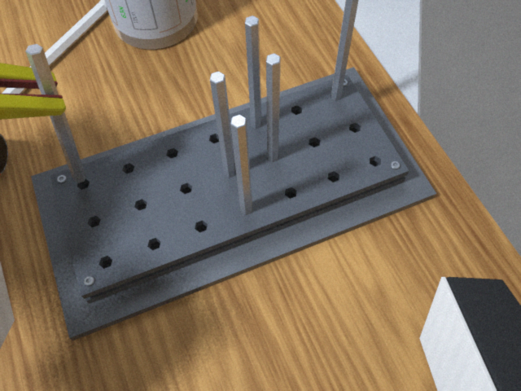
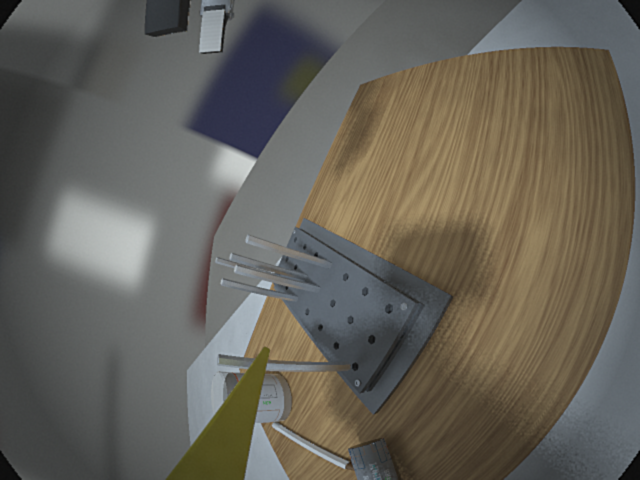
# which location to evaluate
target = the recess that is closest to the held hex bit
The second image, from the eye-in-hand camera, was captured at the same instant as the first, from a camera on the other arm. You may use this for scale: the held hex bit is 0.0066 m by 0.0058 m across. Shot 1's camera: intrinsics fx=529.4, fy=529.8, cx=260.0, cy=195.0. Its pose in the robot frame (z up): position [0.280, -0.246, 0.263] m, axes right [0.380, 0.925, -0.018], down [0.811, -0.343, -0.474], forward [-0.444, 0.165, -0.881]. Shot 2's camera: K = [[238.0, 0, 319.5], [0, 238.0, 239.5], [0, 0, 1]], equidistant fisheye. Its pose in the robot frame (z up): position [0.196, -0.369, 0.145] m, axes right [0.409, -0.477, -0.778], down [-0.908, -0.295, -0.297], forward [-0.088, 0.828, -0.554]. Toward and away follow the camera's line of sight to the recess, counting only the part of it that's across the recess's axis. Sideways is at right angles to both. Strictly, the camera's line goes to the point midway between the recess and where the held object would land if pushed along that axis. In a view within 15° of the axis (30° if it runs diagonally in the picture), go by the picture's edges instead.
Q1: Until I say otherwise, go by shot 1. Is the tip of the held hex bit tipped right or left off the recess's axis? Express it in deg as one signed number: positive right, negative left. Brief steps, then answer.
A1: Tip at x=79, y=178
50 mm back along its center line: x=56, y=111
If it were straight, that would be at x=43, y=121
The difference has a component of 16.0 px right
At about 2.34 px/mm, that's 16.0 / 2.34 = 6.8 mm
Its tail end leans asin(6.8 / 50) = 8° that way, so its tip points left
Answer: -8
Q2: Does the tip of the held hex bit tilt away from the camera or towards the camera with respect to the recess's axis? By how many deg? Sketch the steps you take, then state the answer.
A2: Tip at x=79, y=178
50 mm back along its center line: x=56, y=111
If it were straight, that would be at x=43, y=121
The difference has a component of 4.4 px away from the camera
At about 1.76 px/mm, that's 4.4 / 1.76 = 2.5 mm
Its tail end leans asin(2.5 / 50) = 3° that way, so its tip points towards the camera
Answer: Towards, 3°
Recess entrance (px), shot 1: x=83, y=184
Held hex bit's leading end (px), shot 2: x=348, y=366
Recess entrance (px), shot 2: x=355, y=366
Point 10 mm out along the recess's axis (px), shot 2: x=344, y=367
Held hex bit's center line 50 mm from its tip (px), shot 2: x=278, y=365
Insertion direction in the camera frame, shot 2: [0.78, 0.30, 0.55]
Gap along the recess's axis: 6.9 mm
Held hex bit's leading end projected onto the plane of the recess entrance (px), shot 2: x=355, y=365
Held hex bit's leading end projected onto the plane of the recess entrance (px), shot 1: x=84, y=185
